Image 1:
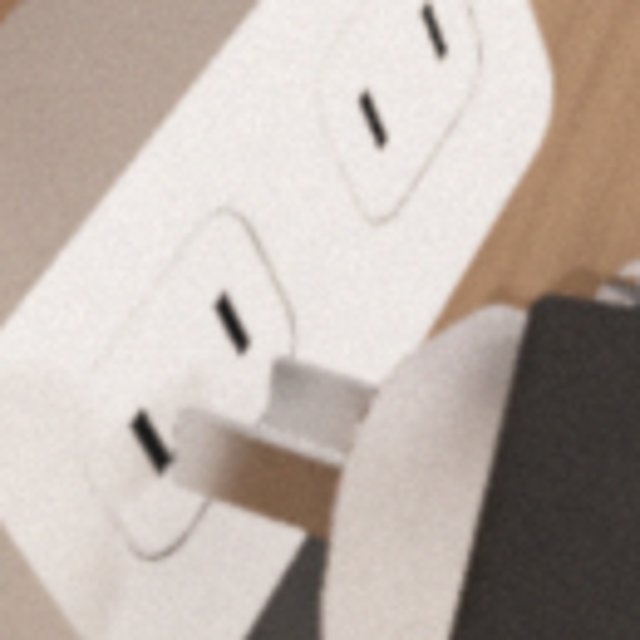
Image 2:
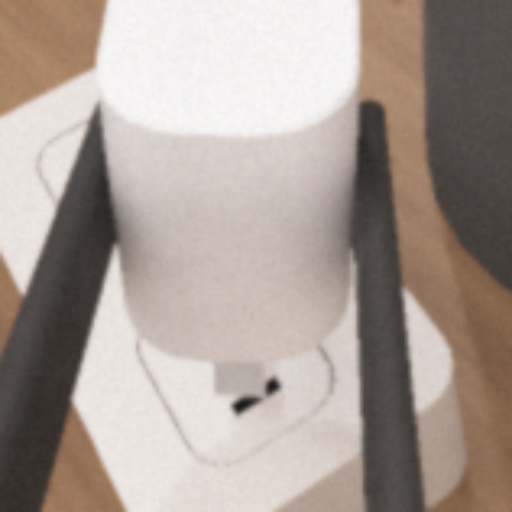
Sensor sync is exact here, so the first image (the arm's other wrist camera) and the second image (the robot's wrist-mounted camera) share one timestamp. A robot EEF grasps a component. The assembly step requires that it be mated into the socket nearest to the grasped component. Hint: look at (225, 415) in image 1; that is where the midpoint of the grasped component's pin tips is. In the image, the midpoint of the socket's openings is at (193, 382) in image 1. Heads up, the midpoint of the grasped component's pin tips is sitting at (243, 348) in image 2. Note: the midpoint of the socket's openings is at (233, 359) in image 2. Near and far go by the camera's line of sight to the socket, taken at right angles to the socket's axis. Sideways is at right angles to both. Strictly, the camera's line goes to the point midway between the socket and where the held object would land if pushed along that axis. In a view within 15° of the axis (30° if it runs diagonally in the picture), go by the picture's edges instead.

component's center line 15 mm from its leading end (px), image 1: (385, 470)
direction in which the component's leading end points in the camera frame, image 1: [-0.92, -0.23, 0.31]
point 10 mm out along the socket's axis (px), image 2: (218, 316)
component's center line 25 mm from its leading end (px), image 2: (238, 224)
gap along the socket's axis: 3.7 mm
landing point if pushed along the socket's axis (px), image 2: (248, 363)
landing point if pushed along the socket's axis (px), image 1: (187, 408)
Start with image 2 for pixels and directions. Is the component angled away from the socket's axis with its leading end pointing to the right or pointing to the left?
left
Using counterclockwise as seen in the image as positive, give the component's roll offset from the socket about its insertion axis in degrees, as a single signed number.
-31
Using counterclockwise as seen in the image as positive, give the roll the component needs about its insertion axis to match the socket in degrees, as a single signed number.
31
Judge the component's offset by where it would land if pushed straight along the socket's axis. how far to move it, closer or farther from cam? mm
farther, 1.4 mm
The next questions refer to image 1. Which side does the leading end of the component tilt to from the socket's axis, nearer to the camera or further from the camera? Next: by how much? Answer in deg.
5° nearer
